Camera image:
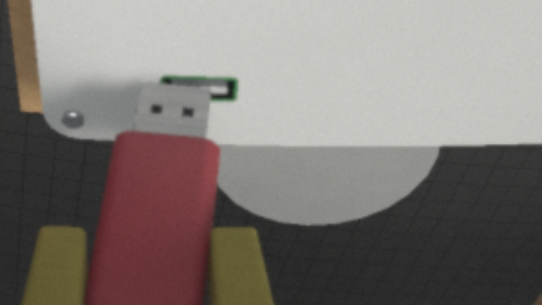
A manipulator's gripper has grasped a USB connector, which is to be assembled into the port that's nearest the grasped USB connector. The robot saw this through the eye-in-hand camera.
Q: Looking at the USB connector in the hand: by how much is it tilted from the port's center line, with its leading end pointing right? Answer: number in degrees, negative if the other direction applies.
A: 4.4

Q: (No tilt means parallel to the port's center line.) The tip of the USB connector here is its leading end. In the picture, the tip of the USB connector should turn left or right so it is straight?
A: left
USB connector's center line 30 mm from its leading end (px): (153, 244)

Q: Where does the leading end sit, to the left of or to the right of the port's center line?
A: Left

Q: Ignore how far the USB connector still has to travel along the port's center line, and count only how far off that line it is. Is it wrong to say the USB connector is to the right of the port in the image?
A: Yes
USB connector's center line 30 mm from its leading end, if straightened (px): (168, 228)
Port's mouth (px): (199, 88)
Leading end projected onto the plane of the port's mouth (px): (176, 88)

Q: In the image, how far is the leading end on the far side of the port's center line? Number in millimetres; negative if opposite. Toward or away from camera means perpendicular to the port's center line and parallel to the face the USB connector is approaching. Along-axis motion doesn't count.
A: 0
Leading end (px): (176, 91)

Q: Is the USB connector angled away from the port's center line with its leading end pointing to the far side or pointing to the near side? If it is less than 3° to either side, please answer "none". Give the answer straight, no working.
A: Near side

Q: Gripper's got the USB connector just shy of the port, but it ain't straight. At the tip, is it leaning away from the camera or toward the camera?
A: Toward
